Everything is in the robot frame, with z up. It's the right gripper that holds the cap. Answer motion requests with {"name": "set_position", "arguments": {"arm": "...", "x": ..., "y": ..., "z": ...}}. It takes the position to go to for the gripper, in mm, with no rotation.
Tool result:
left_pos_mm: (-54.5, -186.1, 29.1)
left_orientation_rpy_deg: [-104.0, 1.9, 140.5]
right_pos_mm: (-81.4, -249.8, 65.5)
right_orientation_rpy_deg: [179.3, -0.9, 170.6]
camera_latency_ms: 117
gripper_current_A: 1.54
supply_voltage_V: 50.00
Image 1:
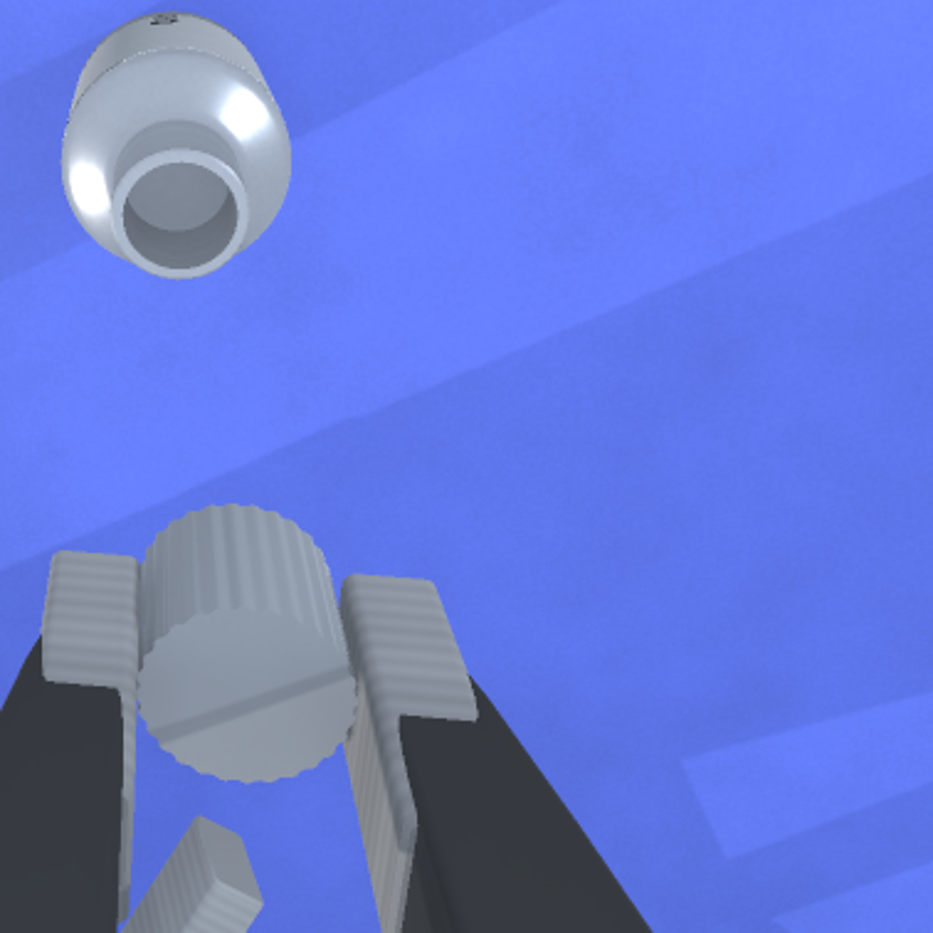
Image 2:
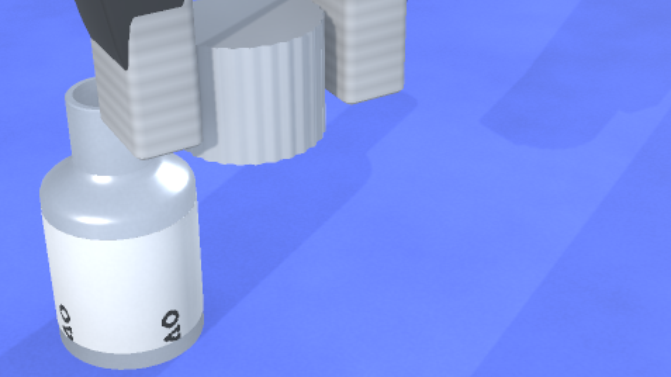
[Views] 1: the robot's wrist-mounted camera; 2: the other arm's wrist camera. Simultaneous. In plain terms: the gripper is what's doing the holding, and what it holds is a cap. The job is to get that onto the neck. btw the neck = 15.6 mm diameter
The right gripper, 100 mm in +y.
{"name": "set_position", "arguments": {"arm": "right", "x": -81.4, "y": -149.8, "z": 65.5}}
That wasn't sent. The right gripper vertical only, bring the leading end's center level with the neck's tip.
{"name": "set_position", "arguments": {"arm": "right", "x": -81.4, "y": -249.8, "z": 56.7}}
